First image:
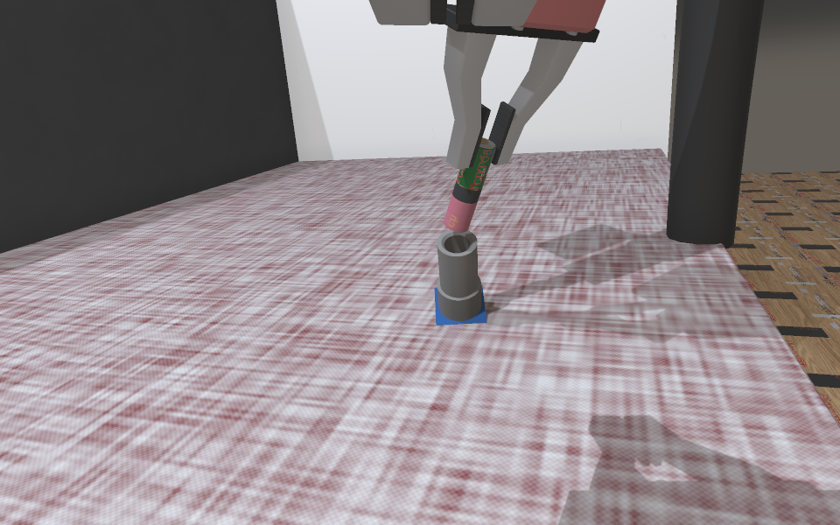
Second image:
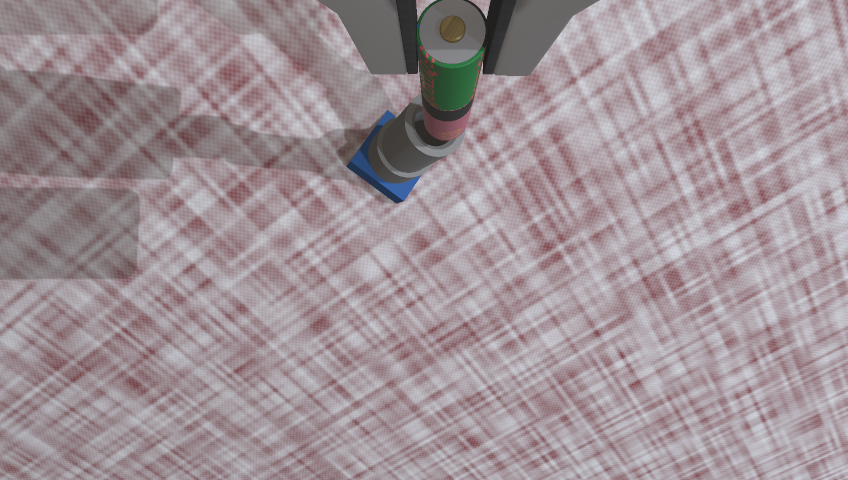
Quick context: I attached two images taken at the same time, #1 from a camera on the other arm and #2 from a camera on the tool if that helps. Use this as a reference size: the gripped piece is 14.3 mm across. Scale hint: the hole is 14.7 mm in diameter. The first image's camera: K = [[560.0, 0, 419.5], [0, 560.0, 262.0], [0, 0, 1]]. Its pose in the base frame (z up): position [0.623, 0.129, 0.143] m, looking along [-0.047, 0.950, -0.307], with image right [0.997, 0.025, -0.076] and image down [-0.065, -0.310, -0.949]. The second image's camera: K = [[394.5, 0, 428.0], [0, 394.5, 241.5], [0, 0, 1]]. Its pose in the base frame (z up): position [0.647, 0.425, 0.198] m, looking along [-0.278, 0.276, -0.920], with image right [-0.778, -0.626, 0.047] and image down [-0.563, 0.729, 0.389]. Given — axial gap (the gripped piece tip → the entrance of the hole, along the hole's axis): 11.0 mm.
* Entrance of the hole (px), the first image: (457, 242)
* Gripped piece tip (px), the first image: (455, 225)
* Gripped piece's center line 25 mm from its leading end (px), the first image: (468, 186)
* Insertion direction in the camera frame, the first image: [0.08, 0.69, 0.72]
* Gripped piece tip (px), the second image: (445, 119)
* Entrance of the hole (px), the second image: (436, 124)
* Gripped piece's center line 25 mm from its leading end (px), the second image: (448, 85)
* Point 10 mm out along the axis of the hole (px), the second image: (446, 115)
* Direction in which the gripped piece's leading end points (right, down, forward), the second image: [0.02, 0.03, 1.00]
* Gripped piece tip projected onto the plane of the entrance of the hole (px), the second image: (434, 128)
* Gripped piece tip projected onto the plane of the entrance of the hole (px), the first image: (456, 240)
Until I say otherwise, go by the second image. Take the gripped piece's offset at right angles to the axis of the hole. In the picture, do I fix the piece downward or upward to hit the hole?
Fix it upward in the picture.
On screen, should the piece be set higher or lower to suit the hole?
higher
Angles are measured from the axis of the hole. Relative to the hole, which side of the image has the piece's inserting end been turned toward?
Right
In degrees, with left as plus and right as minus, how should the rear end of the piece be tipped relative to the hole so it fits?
-21°
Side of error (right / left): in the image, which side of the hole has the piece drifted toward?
Left
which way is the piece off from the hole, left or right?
left
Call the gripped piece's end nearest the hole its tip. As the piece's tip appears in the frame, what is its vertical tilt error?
Tip tilted down
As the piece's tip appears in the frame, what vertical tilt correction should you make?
Tip tilted up
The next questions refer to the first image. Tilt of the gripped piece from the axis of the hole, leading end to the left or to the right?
Left
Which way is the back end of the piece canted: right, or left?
It's canted right.
